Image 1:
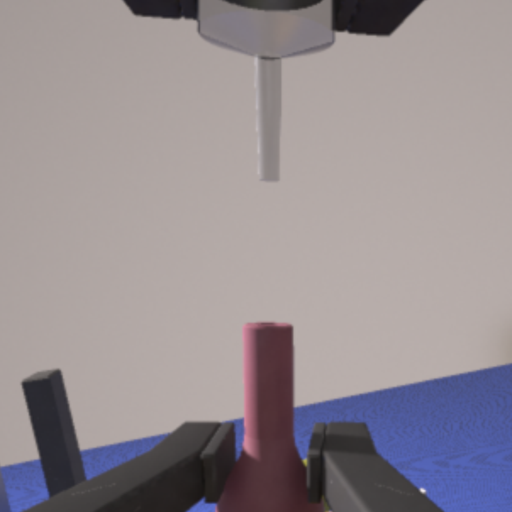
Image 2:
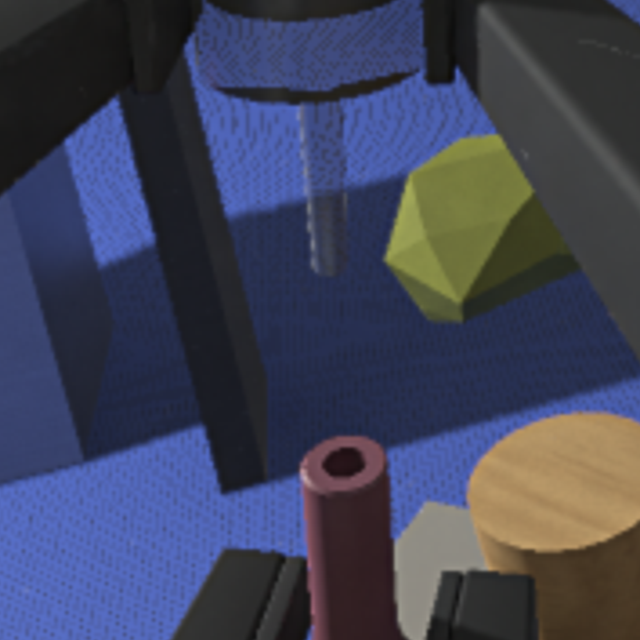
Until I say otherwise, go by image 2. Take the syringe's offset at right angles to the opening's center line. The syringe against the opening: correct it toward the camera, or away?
away
